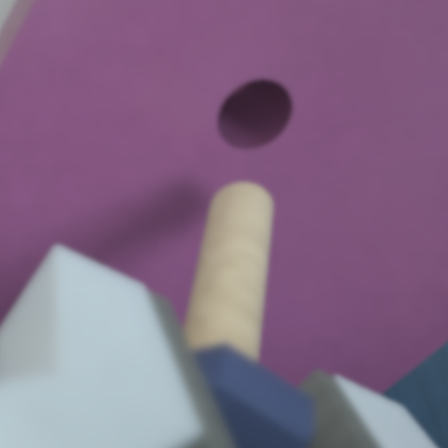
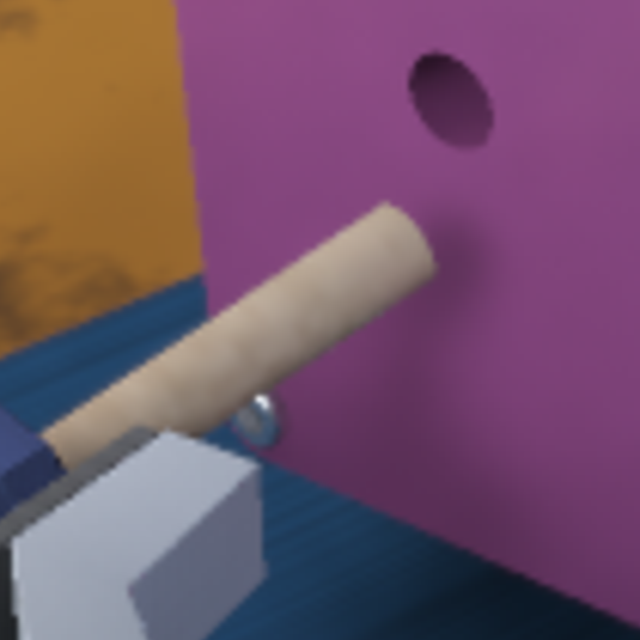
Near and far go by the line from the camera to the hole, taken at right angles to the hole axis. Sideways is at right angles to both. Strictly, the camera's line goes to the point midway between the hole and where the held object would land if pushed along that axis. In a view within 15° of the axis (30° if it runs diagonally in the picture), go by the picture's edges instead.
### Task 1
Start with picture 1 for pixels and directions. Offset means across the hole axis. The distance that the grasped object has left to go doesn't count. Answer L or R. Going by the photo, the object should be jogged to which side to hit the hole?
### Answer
R
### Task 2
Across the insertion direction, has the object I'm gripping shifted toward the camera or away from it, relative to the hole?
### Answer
It has shifted away from the camera.
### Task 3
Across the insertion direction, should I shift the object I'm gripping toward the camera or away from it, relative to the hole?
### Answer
I should shift it toward the camera.
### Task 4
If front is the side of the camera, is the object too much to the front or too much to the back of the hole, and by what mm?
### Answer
Too much to the back, 5.3 mm.
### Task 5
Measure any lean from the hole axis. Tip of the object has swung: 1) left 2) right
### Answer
2
